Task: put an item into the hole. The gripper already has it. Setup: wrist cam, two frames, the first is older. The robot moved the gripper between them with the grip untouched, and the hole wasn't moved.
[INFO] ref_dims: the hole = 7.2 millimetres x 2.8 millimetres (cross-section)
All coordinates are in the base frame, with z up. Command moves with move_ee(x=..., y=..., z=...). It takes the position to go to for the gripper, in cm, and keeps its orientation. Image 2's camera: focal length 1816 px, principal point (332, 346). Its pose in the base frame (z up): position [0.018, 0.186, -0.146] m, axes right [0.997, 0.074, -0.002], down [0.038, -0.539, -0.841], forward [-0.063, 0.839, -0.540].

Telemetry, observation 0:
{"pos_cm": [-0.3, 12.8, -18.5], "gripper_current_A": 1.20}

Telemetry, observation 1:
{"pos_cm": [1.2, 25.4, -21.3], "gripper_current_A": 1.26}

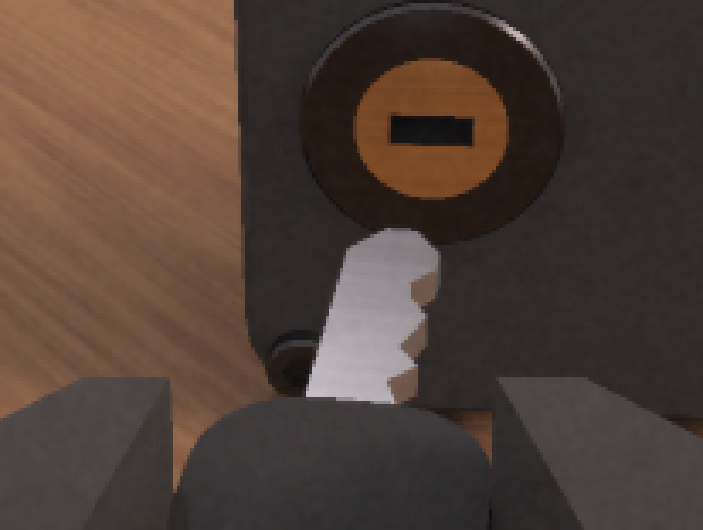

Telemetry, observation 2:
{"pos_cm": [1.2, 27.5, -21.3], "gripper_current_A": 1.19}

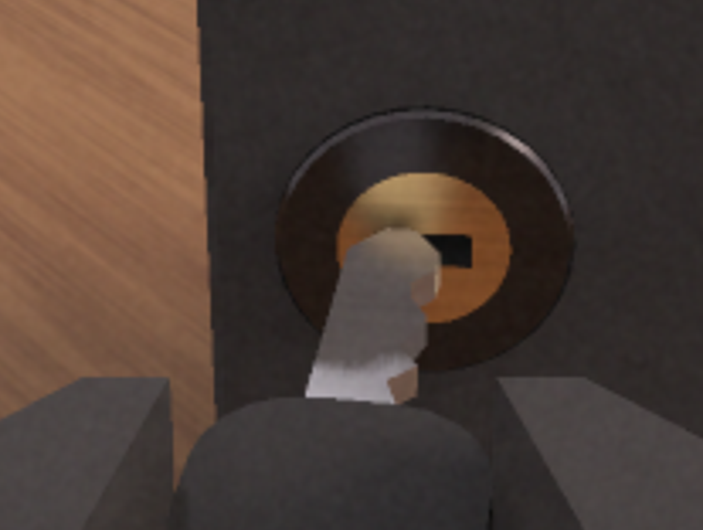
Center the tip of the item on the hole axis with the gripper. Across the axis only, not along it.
move_ee(x=1.4, y=27.5, z=-21.4)
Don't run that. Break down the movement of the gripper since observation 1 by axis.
[0.0, 2.1, 0.0]
